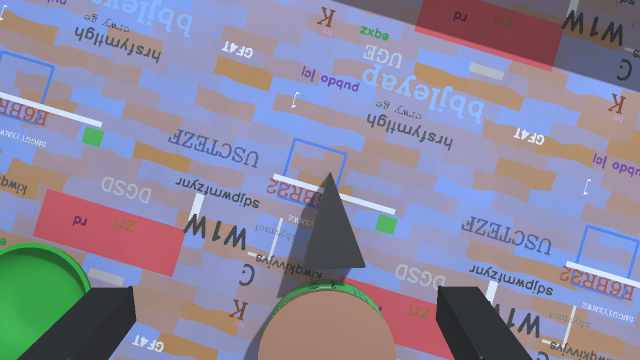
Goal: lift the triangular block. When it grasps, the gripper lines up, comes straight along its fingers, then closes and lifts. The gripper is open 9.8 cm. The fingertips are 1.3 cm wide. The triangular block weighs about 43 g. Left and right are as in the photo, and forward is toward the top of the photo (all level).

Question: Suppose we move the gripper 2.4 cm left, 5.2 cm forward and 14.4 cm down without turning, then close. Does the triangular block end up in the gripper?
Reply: No

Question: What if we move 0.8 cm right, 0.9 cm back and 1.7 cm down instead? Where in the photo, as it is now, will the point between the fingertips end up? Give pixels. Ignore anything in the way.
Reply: [311, 316]

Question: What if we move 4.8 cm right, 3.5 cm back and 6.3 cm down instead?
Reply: [397, 342]

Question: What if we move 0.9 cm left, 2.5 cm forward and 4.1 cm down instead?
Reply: [272, 216]

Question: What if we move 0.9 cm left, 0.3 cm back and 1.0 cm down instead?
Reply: [262, 303]

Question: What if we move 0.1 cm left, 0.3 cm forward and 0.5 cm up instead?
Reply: [281, 299]

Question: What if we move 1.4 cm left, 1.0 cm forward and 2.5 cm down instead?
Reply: [254, 261]

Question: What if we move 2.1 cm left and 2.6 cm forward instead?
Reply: [221, 224]
